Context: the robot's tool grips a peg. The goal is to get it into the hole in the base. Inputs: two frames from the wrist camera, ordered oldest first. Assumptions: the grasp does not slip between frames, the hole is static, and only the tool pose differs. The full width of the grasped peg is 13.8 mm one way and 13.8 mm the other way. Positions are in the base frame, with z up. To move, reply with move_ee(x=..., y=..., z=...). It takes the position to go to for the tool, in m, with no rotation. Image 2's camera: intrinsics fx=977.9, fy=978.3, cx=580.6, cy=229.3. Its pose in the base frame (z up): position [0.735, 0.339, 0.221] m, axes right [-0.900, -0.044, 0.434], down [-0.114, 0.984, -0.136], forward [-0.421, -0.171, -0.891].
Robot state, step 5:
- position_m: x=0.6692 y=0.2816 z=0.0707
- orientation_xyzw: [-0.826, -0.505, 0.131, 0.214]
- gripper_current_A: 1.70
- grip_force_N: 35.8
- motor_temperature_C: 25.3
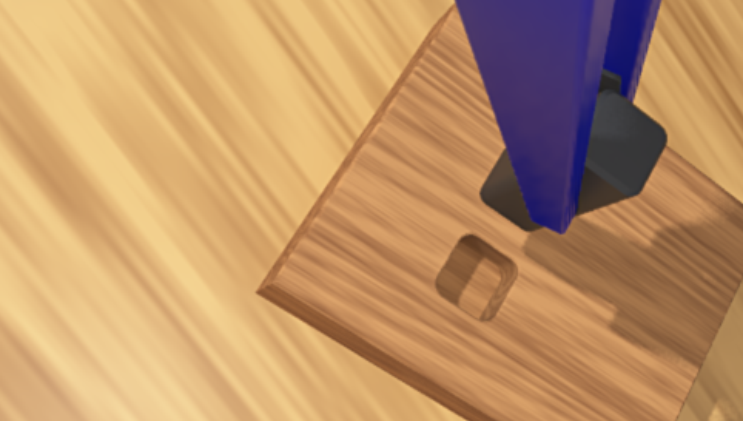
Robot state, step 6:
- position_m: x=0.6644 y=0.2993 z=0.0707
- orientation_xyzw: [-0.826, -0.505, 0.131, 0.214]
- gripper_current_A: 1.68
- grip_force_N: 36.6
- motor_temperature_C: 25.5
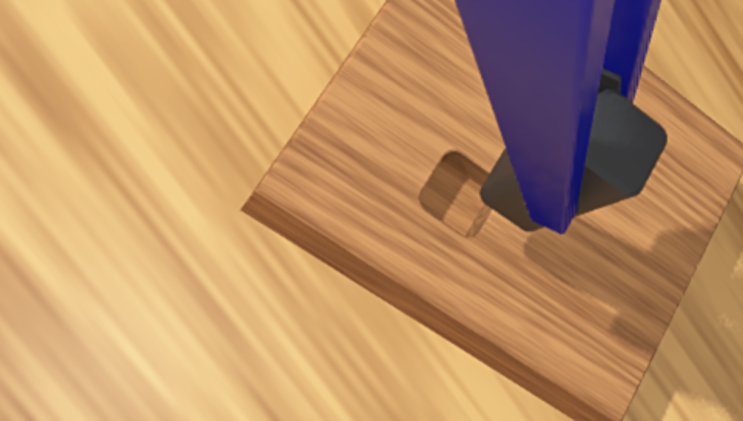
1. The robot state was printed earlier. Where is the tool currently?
x=0.6644 y=0.2993 z=0.0707
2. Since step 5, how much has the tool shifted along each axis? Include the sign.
x=-0.0048 y=0.0177 z=0.0000
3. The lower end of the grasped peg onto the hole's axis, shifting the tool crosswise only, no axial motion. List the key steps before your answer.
Now at x=0.6644 y=0.2993 z=0.0707
Move by x=0.0046 y=-0.0022 z=0.0000
x: 0.6644 + 0.0046 = 0.6690
y: 0.2993 - 0.0022 = 0.2971
z: 0.0707 + 0.0000 = 0.0707
=> move_ee(x=0.6690, y=0.2971, z=0.0707)
